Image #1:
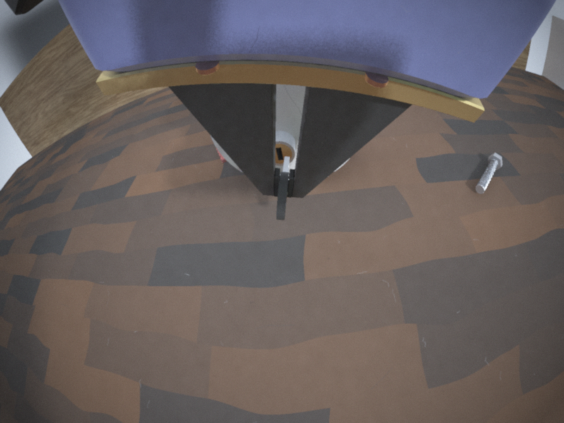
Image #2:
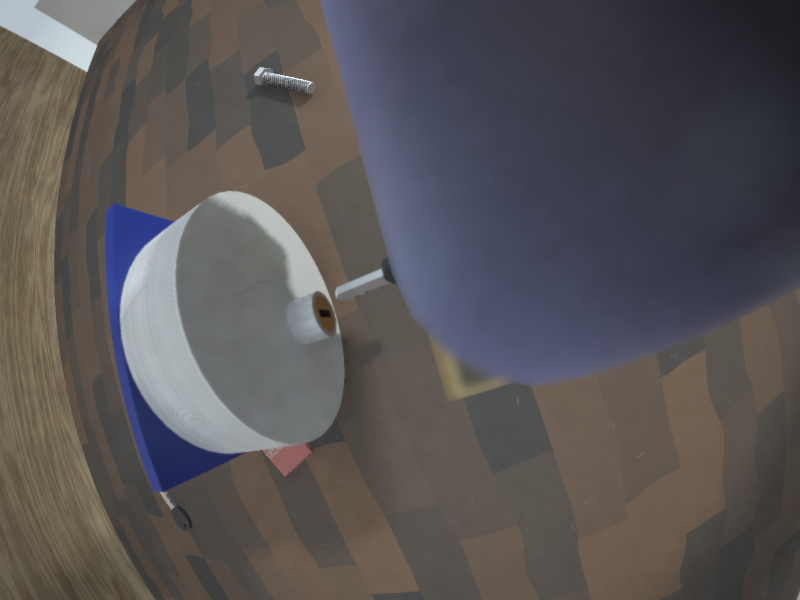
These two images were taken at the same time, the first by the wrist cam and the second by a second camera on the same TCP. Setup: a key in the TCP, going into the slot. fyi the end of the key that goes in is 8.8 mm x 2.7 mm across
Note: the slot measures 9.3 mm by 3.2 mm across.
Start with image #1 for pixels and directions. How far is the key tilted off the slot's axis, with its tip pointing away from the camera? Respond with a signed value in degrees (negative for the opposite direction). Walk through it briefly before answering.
If it were straight, the key would be seen about 38° from end-on
It's seen about 31° from end-on
Its tail end leans 38 - 31 = 7° closer to the camera, so its tip points farther from the camera
Answer: 7
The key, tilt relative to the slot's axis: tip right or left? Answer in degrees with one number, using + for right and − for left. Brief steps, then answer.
Tip at [287, 160]
30 mm back along its center line: [283, 193]
If it were straight, that would be at [284, 199]
The difference has a component of 2.0 px left
At about 2.11 px/mm, that's 2.0 / 2.11 = 0.9 mm
Its tail end leans asin(0.9 / 30) = 2° that way, so its tip points right
Answer: 2
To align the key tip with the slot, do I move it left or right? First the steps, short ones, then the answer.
Tip at [287, 160], slot at [279, 153]
Gap along the axis ≈ 7.0 mm
Pushed straight in, it lands at [287, 153]
Its miss has a component of 7.7 px right
Scale that way ≈ 1.7 px/mm
Offset = 7.7 / 1.7 = 4.5 mm
Answer: Left
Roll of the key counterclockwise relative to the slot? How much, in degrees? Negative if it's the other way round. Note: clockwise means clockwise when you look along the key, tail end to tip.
-12
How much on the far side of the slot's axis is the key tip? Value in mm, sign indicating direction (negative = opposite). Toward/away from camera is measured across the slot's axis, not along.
-0.7
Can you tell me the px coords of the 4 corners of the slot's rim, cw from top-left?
[275, 147], [281, 147], [283, 159], [278, 160]
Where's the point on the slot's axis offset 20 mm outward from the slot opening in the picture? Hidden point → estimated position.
[277, 176]
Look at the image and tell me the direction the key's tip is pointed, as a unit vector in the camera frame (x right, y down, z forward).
[0.08, -0.67, 0.74]
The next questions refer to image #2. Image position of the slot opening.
[324, 313]
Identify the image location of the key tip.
[337, 296]
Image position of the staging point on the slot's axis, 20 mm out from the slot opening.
[371, 296]
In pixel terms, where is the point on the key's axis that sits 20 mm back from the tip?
[383, 277]
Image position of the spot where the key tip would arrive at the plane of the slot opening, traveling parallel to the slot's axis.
[322, 302]
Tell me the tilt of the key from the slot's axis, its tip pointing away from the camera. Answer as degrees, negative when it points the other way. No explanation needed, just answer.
7
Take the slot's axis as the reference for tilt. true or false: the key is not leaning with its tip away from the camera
false
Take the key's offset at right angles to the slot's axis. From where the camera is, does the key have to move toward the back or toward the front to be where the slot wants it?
front
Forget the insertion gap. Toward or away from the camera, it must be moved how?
Toward the camera
